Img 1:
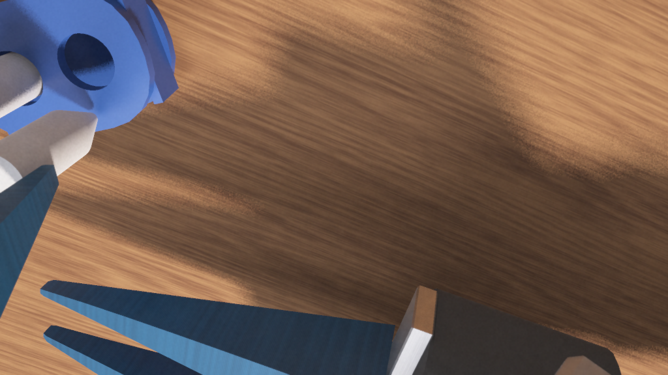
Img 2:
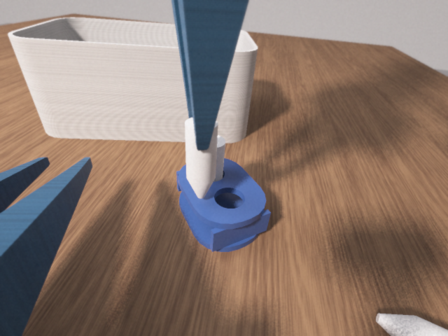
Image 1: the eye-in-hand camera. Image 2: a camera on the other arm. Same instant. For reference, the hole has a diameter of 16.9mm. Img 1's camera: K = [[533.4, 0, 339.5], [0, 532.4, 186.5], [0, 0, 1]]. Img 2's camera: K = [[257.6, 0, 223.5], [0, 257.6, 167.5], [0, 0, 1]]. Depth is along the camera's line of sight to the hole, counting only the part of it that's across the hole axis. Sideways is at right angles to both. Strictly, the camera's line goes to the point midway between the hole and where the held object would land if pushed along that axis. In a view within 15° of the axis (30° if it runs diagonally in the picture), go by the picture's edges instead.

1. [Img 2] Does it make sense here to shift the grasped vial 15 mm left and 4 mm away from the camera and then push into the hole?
No. That move goes the wrong way. Tilt the grasped vial's tail end 4° towards the camera, pivoting on its leading end. Shift the grasped vial 15 mm right and 4 mm away from the camera. Then slide it straight in.
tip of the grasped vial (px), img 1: (91, 118)
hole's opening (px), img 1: (86, 62)
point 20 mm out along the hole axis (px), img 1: (48, 82)
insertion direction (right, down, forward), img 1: [0.06, -0.47, 0.88]
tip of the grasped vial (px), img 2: (200, 196)
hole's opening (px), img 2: (229, 197)
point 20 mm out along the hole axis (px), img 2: (232, 168)
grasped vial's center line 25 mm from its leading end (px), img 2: (201, 155)
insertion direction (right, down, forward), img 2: [-0.07, 0.80, 0.59]
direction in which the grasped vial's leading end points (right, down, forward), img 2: [-0.06, 0.84, 0.54]
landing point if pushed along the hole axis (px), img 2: (200, 201)
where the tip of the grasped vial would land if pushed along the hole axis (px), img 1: (97, 114)
